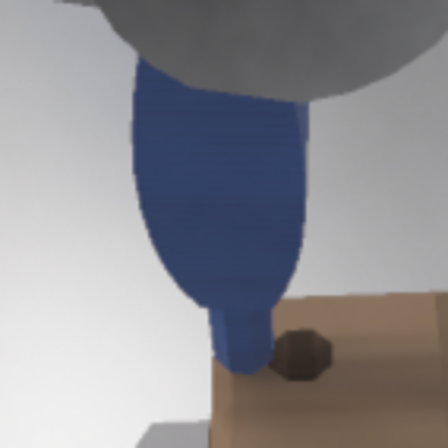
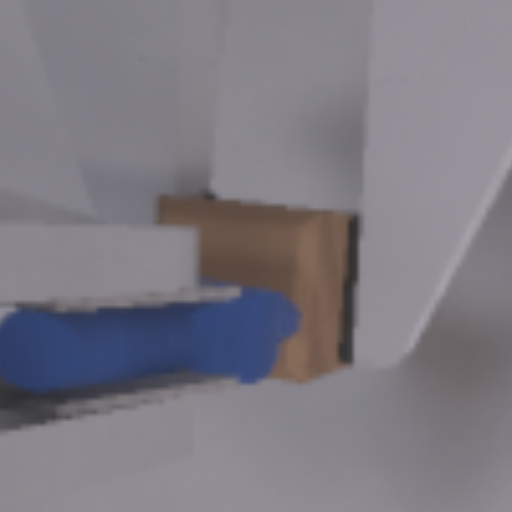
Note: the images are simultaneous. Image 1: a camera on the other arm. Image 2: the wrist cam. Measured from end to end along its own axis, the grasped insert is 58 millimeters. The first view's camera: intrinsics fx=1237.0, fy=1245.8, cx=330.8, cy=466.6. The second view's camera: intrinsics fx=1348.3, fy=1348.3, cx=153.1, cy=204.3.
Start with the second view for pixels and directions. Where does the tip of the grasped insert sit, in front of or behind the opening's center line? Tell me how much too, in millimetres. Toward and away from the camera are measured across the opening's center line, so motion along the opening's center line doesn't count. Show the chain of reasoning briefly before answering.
The second view: tip at (281, 318), opening at (245, 310)
The first view: tip at (244, 352), opening at (300, 354)
Let g be the gap along the axis, d the offset away from the second view's camera, and s the offset downward in the second view
s ≈ 1.6 mm
In the second view it looks -3.8 mm out along the axis: 0.31 g + 0.95 d - 0.02 s = -3.8
In the first view it looks 0.5 mm out along the axis: 0.6 g + 0.21 d + 0.77 s = 0.5
Solving: g = 0.2 mm, d = -4.0 mm
=> In front, 4.0 mm

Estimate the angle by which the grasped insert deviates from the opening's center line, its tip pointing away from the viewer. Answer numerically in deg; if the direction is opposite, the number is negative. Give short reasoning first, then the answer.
If it were straight, the grasped insert would be seen about 17° from end-on
It's seen about 18° from end-on
Its back end leans 18 - 17 = 1° away from the viewer, so its tip points toward the viewer
=> -1

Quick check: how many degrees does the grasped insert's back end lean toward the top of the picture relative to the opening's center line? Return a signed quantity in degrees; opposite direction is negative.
1

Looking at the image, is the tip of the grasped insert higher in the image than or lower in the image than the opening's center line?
Lower
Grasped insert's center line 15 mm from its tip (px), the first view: (232, 218)
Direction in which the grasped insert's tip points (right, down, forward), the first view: [-0.01, 0.52, 0.86]
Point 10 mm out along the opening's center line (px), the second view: (215, 315)
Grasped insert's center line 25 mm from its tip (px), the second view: (198, 328)
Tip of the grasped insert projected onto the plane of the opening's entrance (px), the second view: (282, 318)
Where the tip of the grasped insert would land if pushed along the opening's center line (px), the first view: (244, 354)

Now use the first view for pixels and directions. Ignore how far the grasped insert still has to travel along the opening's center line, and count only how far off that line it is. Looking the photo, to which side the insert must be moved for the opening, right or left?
Right
